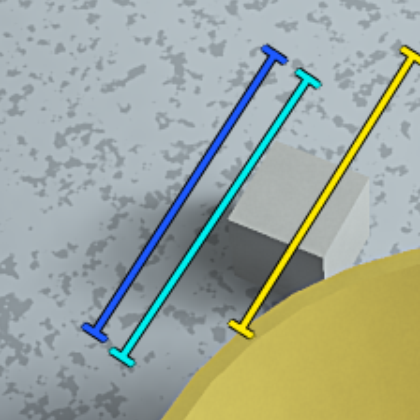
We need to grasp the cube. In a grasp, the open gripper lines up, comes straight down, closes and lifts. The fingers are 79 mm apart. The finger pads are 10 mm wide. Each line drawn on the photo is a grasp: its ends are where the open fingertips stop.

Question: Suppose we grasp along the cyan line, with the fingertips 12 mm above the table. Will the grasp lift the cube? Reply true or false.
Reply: false
